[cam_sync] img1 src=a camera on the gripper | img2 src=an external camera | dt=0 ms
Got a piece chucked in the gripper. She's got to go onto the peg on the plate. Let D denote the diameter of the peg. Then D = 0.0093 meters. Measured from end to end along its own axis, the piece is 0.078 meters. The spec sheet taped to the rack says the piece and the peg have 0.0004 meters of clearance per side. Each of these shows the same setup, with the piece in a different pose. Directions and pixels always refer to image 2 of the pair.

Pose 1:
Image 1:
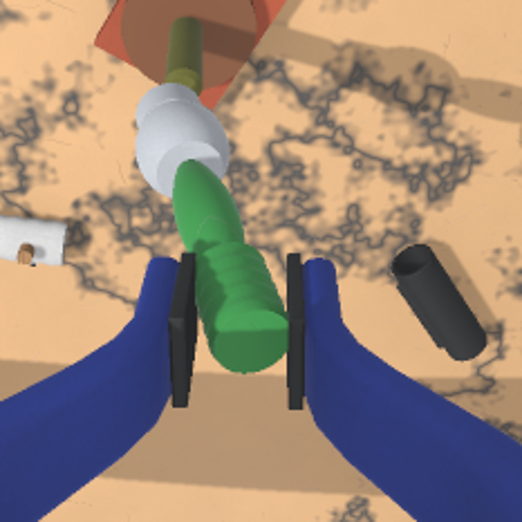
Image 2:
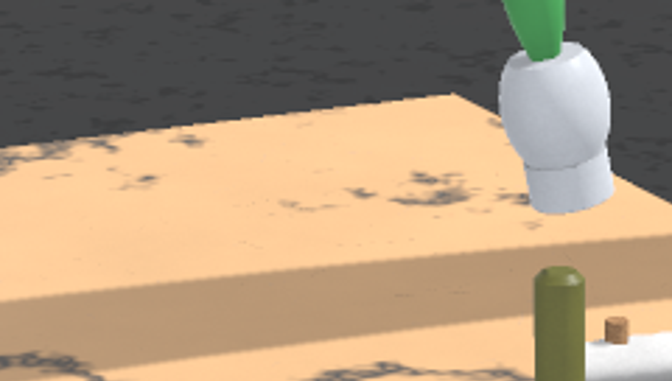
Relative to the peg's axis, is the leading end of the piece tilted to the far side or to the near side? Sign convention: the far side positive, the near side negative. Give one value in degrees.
4.7
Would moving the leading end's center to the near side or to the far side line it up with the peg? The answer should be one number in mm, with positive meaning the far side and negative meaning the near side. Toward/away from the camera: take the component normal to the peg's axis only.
-1.6
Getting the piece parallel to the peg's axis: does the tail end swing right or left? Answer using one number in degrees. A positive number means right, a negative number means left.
10.4
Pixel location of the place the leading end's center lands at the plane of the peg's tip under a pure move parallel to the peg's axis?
[573, 268]

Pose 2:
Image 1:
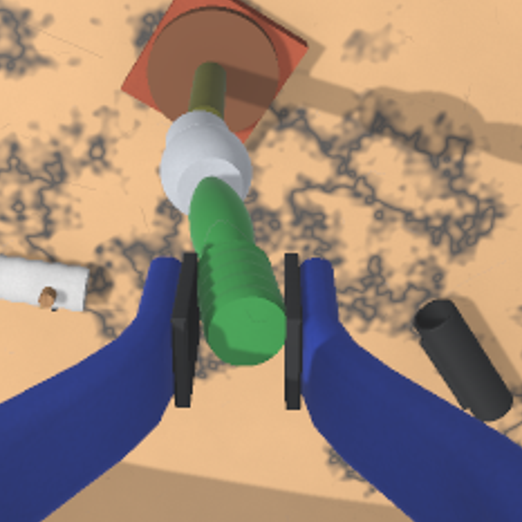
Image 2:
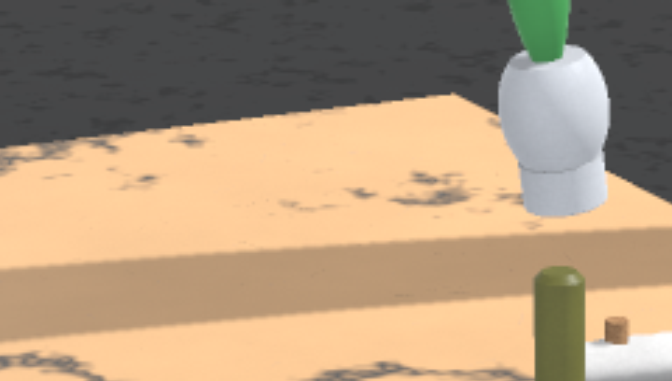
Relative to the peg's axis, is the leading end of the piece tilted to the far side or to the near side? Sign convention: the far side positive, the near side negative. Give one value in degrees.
4.7
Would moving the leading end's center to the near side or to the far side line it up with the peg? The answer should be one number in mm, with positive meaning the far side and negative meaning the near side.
0.6
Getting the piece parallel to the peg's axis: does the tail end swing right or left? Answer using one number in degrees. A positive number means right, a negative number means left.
7.0
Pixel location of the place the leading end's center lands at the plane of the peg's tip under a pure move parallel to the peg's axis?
[566, 271]
